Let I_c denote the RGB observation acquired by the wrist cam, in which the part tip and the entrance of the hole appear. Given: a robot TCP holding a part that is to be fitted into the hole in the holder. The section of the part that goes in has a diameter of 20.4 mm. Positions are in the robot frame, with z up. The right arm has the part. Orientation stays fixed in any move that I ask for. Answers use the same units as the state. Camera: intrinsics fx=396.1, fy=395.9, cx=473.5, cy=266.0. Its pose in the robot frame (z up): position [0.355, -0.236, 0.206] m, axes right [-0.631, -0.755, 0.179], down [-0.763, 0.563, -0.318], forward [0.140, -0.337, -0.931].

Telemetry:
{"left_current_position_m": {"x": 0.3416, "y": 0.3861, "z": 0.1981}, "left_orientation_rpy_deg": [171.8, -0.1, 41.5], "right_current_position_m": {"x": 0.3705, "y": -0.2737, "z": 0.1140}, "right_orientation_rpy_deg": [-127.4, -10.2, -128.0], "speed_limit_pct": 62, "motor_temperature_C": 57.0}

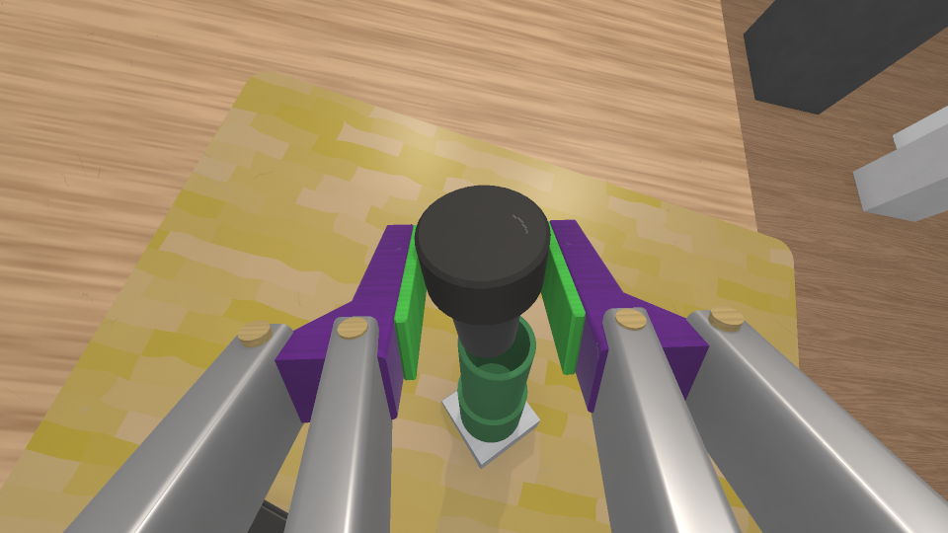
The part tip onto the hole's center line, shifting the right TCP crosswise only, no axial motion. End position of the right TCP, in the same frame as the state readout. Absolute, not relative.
{"x": 0.3680, "y": -0.2757, "z": 0.1148}
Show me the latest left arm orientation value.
[171.8, -0.1, 41.5]
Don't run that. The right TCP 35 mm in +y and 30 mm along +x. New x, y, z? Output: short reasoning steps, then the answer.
Now at {"x": 0.3705, "y": -0.2737, "z": 0.1140}
Move by {"x": 0.0300, "y": 0.0350, "z": 0.0000}
x: 0.3705 + 0.0300 = 0.4005
y: -0.2737 + 0.0350 = -0.2387
z: 0.1140 + 0.0000 = 0.1140
Answer: {"x": 0.4005, "y": -0.2387, "z": 0.1140}
